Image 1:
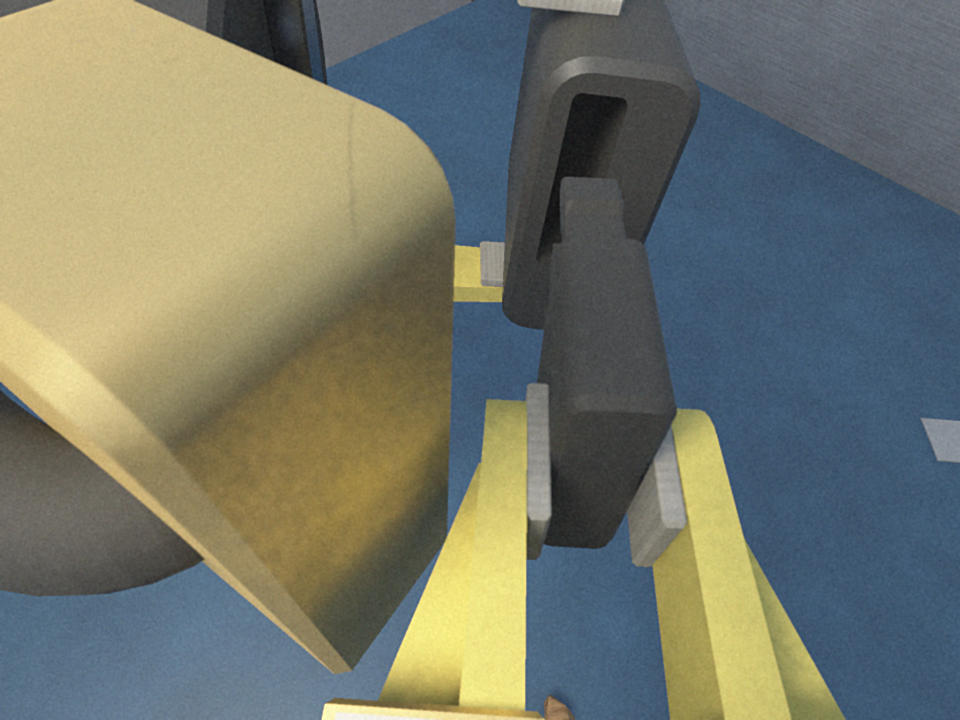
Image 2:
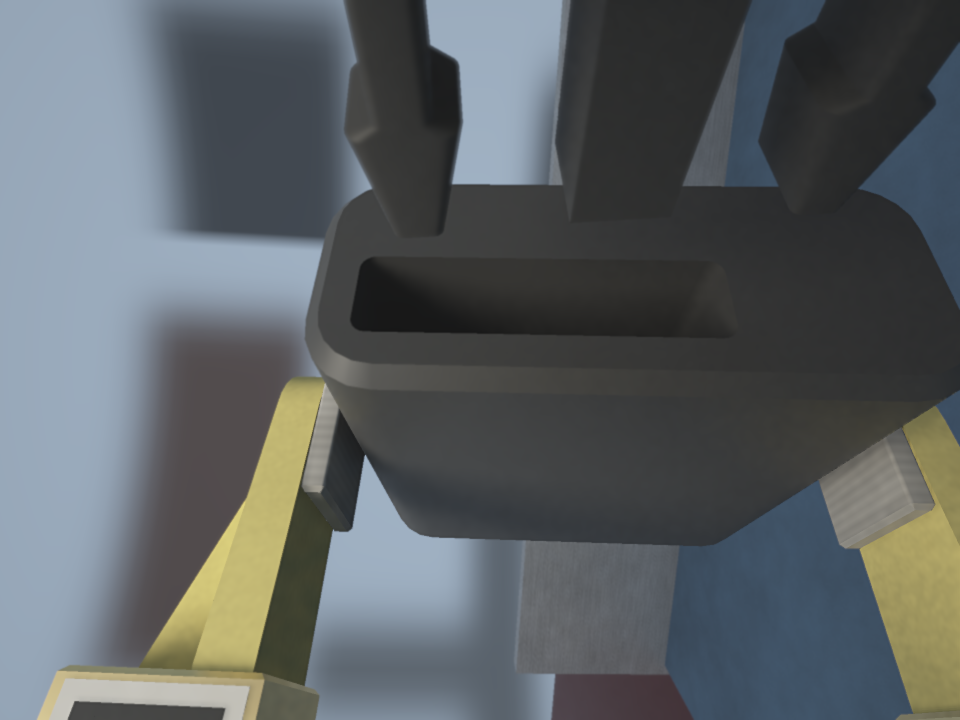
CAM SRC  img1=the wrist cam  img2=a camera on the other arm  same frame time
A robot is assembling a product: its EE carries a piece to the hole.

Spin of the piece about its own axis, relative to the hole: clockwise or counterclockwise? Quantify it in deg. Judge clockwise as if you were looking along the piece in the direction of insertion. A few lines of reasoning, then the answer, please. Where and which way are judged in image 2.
Across its leading end, its midline runs from (395, 195) to (819, 171)
Matched to the hole, that would run from (396, 181) to (826, 185)
So it's rolled about 5° counterclockwise
Answer: counterclockwise, 5°
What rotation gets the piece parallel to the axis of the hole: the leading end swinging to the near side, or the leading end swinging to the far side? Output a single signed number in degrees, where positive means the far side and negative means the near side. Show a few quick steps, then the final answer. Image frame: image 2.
Leading end at (608, 183)
10 mm back along its center line: (642, 32)
If it were straight, that would be at (642, 32)
The difference has a component of 0.1 px to the near side
At about 10.87 px/mm, that's 0.1 / 10.87 = 0.0 mm
Its rear end leans asin(0.0 / 10) = 0° that way
Answer: 0
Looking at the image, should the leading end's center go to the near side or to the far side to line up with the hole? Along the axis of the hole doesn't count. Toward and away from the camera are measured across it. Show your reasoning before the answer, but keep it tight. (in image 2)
Image 2: leading end at (608, 183), hole at (540, 295)
Image 1: leading end at (575, 257), hole at (576, 191)
Let g be the gap along the axis, d the offset away from image 2's camera, and s the offset to the right in image 2
s ≈ 3.6 mm
In image 2 it looks 7.9 mm out along the axis: 0.61 g + 0.79 d - 0.05 s = 7.9
In image 1 it looks -0.9 mm across the axis (right is positive): 0.89 d - 0.45 s = -0.9
Solving: g = 12.2 mm, d = 0.8 mm
Answer: near side
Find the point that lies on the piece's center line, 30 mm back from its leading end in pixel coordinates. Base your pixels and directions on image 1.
(587, 421)
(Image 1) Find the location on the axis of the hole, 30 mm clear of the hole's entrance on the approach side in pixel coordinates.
(586, 327)
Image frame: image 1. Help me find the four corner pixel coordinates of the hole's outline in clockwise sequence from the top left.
(573, 91), (630, 98), (577, 267), (534, 262)
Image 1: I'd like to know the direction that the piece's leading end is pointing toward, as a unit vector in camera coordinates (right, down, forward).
[0.06, -0.78, 0.62]
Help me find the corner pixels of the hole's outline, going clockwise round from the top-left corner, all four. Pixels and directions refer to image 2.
(361, 256), (722, 261), (741, 338), (347, 331)
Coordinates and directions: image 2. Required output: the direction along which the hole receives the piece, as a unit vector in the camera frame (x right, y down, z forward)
[0.02, 0.51, 0.86]
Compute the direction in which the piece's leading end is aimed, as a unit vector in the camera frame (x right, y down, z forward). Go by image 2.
[0.02, 0.50, 0.86]
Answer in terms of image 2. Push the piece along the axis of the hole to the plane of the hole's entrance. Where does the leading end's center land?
(583, 293)
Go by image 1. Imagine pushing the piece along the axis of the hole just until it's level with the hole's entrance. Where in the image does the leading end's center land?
(572, 210)
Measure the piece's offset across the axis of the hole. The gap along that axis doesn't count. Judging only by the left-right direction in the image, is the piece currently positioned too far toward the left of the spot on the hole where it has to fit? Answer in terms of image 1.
Yes
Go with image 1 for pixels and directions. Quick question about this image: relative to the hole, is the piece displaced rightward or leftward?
It's displaced leftward.
